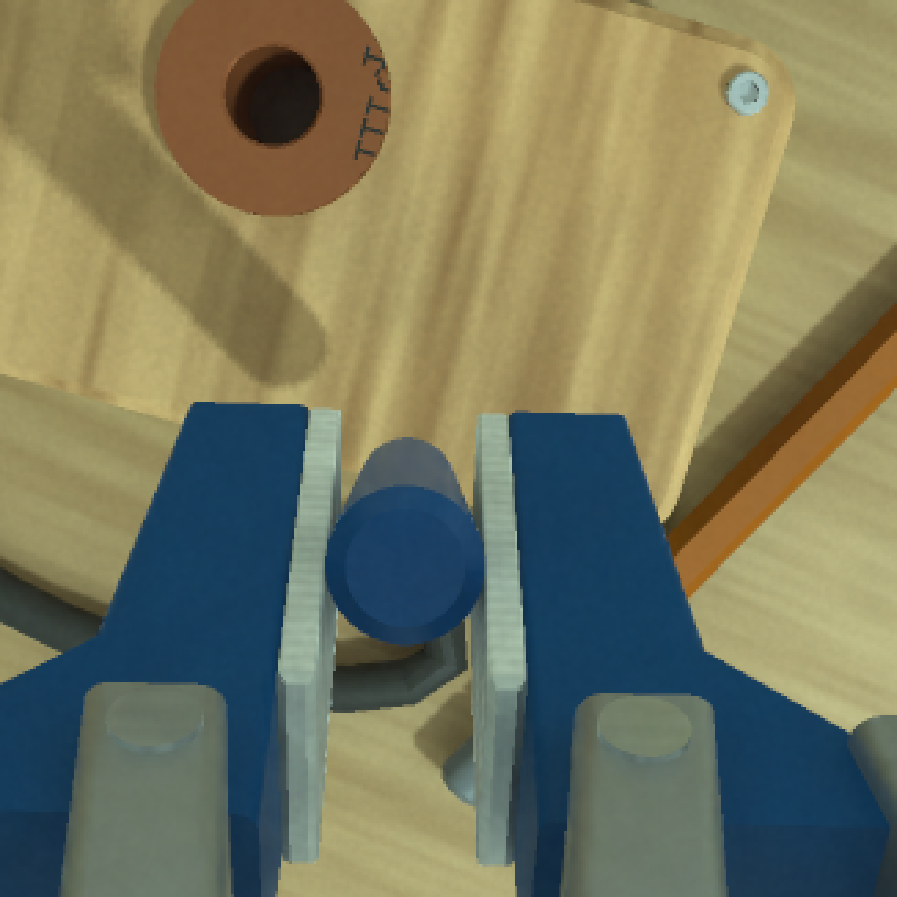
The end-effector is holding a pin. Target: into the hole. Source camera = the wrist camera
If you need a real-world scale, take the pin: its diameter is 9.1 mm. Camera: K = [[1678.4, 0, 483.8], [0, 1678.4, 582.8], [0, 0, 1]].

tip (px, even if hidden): (407, 485)
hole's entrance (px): (272, 95)
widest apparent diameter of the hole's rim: 100 px
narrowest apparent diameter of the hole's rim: 95 px
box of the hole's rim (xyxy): [224, 45, 319, 144]
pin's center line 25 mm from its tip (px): (406, 508)
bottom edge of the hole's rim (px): (273, 144)
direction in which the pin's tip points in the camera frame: [-0.04, -0.13, 0.99]
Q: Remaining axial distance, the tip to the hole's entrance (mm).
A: Unclear when looking along the axis: probably 6 to 24 mm. A look from the side would help.
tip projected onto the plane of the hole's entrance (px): (414, 467)
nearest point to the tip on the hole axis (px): (251, 78)
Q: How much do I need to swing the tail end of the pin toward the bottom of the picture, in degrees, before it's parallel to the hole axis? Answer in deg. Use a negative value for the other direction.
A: +3
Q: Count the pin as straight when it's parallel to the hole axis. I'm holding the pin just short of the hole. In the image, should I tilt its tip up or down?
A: Up
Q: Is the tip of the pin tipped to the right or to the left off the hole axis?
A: left
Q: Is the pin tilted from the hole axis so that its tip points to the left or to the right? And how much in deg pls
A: 3° left
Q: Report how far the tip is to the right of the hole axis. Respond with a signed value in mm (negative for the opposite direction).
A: +13.7
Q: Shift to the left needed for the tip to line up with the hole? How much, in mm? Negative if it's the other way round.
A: +13.7
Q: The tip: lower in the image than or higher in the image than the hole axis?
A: lower
